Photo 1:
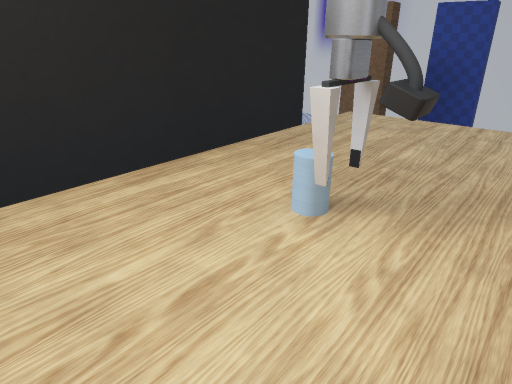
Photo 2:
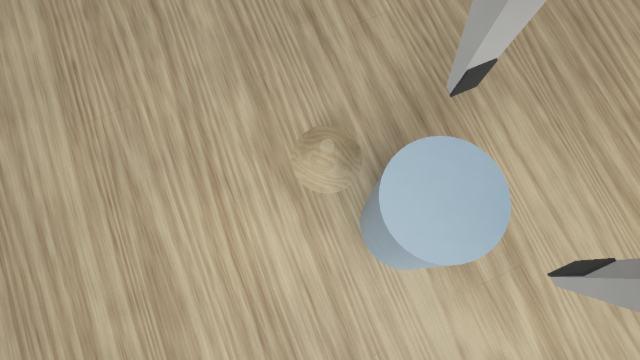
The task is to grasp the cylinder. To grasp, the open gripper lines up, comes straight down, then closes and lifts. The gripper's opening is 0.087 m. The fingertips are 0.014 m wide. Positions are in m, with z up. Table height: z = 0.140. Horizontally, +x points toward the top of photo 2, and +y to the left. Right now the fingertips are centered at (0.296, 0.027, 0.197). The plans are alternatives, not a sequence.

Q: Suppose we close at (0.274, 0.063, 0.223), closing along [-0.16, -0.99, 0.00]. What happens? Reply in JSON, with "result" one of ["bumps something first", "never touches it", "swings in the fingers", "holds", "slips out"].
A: {"result": "never touches it"}

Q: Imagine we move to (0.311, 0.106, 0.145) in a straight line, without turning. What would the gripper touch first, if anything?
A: The cylinder

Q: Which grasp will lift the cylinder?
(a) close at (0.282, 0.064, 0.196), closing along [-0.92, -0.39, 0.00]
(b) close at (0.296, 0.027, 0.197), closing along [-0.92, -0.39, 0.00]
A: (a)

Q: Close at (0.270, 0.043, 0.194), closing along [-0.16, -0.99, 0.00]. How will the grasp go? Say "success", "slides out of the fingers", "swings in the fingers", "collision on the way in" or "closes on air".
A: collision on the way in

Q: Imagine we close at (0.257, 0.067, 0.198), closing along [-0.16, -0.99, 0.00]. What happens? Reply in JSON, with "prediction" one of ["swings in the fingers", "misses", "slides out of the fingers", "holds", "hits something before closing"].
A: {"prediction": "slides out of the fingers"}

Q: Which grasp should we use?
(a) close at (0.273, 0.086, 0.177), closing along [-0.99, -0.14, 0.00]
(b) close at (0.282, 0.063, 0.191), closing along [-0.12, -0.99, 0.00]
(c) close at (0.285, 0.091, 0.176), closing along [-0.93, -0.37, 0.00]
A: (b)
